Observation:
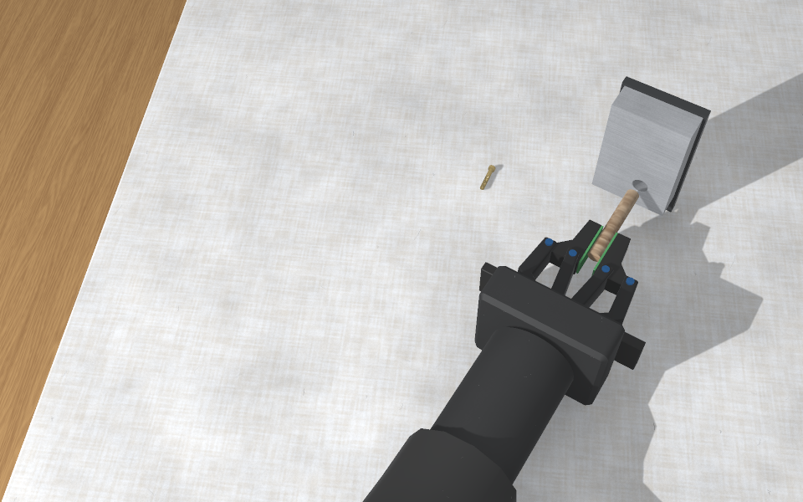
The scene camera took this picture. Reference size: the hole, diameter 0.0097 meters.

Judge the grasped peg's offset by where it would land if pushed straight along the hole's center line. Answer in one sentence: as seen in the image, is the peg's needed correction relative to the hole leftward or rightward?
Its needed correction is rightward.
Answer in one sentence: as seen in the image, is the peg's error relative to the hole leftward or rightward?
Its error is leftward.
